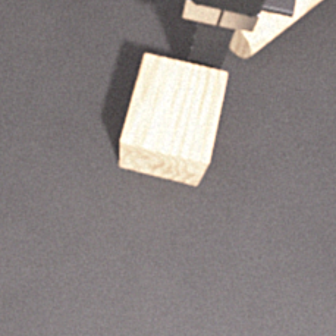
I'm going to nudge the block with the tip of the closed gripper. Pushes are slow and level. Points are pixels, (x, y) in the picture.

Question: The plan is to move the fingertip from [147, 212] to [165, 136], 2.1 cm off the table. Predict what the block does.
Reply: It slides along with almost no turn.
